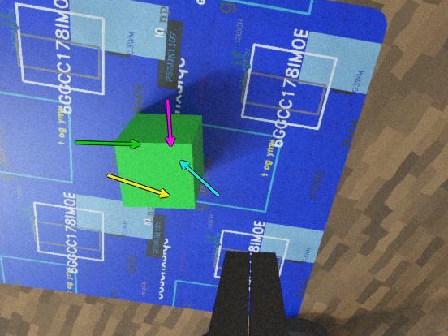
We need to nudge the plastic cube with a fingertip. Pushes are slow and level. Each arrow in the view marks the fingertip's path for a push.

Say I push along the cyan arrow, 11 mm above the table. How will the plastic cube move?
It slides along with almost no turn.
